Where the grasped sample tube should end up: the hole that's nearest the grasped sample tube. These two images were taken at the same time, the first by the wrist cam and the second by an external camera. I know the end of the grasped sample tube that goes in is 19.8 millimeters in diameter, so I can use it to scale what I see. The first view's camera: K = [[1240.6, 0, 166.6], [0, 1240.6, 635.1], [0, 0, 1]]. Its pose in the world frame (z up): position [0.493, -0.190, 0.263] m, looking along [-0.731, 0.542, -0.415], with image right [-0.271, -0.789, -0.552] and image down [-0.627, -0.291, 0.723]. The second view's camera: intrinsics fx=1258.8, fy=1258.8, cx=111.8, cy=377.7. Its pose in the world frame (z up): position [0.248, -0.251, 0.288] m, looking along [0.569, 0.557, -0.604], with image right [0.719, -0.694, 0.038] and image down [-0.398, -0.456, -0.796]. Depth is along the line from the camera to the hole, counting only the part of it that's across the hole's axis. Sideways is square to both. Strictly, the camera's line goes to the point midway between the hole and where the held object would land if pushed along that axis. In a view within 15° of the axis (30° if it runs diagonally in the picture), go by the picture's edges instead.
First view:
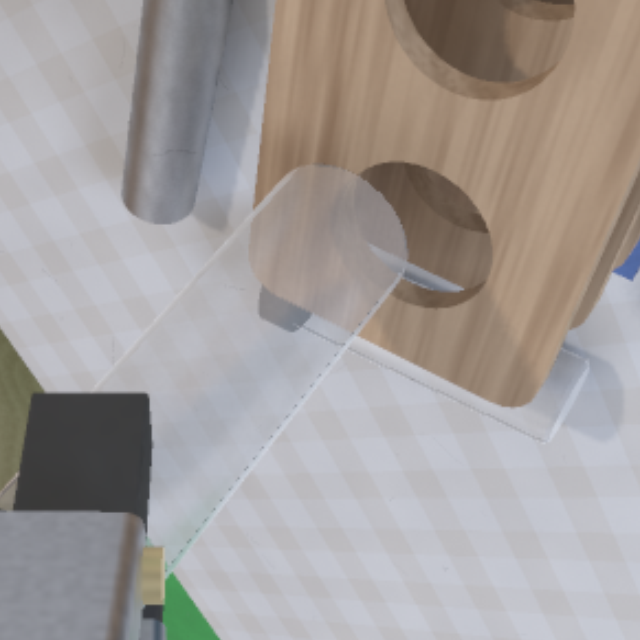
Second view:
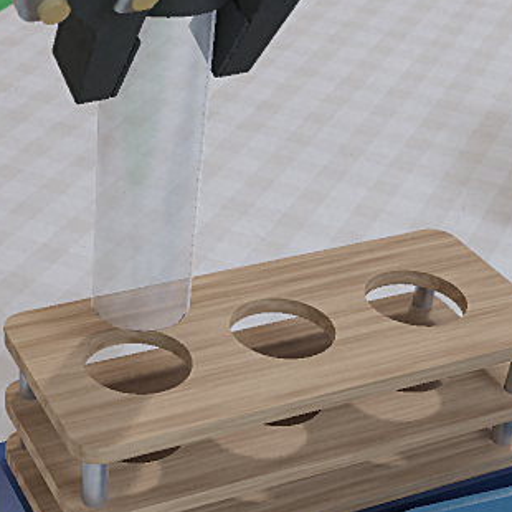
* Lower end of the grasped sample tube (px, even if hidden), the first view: x=341, y=229
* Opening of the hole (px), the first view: x=414, y=238
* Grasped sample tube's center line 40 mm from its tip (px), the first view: x=170, y=433
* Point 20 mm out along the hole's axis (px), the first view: x=339, y=332
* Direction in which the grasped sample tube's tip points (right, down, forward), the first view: [0.55, -0.72, 0.42]
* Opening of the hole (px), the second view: x=137, y=360
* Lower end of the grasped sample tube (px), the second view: x=140, y=306
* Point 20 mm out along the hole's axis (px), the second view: x=142, y=276
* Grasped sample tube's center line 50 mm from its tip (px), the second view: x=154, y=73
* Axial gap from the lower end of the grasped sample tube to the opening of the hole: 7.6 mm
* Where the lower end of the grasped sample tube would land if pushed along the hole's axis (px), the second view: x=138, y=337
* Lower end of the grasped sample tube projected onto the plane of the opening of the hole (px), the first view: x=370, y=195

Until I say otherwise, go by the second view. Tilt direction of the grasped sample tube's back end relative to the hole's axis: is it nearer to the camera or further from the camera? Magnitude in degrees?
0°

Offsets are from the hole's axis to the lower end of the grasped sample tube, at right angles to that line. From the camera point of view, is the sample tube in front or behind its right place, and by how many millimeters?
Behind, 8.0 mm
